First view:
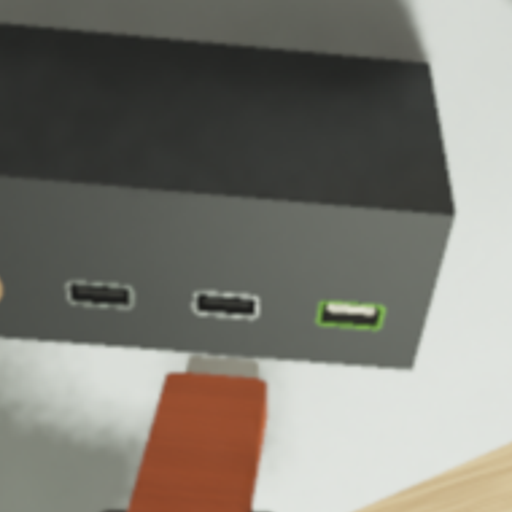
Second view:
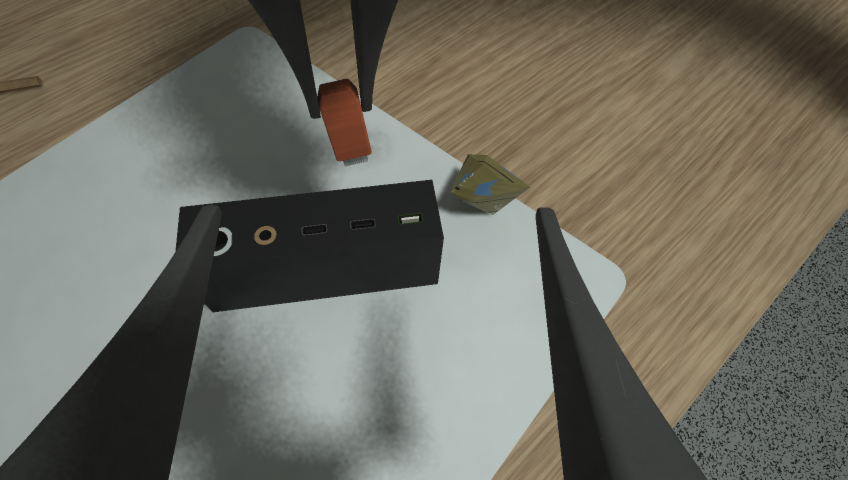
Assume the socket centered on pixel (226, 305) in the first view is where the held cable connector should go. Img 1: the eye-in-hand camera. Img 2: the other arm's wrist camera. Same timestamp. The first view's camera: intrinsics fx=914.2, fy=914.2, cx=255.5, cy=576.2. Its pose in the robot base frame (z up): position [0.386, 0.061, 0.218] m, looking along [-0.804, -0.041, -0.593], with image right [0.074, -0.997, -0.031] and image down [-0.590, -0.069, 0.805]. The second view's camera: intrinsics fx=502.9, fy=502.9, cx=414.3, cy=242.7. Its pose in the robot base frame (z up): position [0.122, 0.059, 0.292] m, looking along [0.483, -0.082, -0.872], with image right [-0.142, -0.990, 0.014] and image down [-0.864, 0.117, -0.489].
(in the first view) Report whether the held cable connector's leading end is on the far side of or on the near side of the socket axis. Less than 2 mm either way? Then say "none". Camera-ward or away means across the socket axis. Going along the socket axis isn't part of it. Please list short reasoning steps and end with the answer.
The first view: tip at [223, 366], socket at [226, 305]
The second view: tip at [356, 161], socket at [362, 224]
Let g be the gap along the axis, d the offset away from the first view's camera, and s the offset to the right in the first view
s ≈ 0.5 mm
In the first view it looks 10.1 mm out along the axis: 0.61 g + 0.8 d = 10.1
In the second view it looks 31.1 mm out along the axis: 0.53 g - 0.85 d - 0.04 s = 31.1
Solving: g = 35.5 mm, d = -14.5 mm
So: Near side
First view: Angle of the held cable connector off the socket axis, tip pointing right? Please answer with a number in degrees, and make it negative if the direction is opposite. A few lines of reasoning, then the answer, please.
Tip at [223, 366]
30 mm back along its center line: [195, 493]
If it were straight, that would be at [213, 498]
The difference has a component of 17.9 px left
At about 6.61 px/mm, that's 17.9 / 6.61 = 2.7 mm
Its back end leans asin(2.7 / 30) = 5° that way, so its tip points right
So: +5
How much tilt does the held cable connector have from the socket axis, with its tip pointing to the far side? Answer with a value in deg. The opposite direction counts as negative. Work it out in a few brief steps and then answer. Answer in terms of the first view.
Tip at [223, 366]
30 mm back along its center line: [195, 493]
If it were straight, that would be at [213, 498]
The difference has a component of 2.5 px to the near side
At about 4.36 px/mm, that's 2.5 / 4.36 = 0.6 mm
Its back end leans asin(0.6 / 30) = 1° that way, so its tip points to the far side
So: +1
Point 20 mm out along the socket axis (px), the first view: [220, 369]
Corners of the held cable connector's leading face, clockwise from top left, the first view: [188, 354], [258, 359], [258, 378], [189, 373]
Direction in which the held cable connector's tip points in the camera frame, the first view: [0.12, -0.78, 0.61]
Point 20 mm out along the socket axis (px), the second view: [359, 203]
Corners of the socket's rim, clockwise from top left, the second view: [350, 221], [374, 219], [374, 226], [351, 229]
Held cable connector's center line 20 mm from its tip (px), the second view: [348, 133]
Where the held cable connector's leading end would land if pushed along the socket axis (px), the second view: [361, 201]
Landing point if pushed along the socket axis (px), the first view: [233, 243]
